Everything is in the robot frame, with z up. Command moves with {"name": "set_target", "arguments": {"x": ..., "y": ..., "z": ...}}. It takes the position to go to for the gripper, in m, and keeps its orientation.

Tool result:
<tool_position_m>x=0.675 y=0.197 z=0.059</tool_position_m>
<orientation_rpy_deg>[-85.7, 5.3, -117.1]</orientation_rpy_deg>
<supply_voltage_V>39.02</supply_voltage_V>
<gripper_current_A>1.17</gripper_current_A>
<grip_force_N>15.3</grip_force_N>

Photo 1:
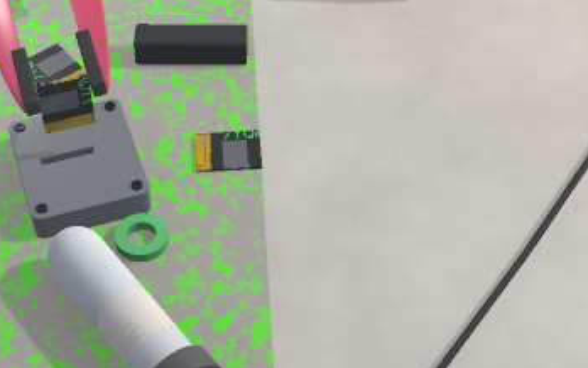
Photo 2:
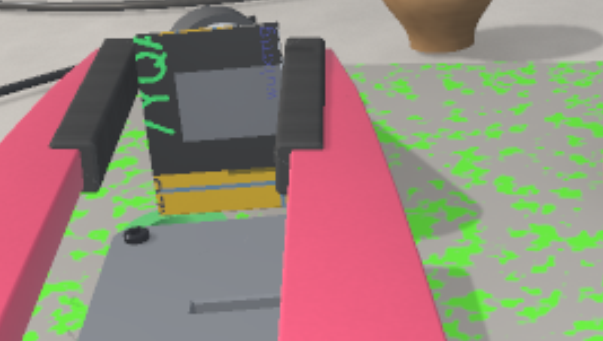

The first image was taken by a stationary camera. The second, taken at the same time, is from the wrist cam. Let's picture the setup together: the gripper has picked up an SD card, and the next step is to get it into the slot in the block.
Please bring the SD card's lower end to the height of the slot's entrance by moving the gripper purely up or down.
{"name": "set_target", "arguments": {"x": 0.675, "y": 0.197, "z": 0.040}}

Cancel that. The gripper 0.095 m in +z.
{"name": "set_target", "arguments": {"x": 0.675, "y": 0.197, "z": 0.154}}

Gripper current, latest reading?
1.17 A
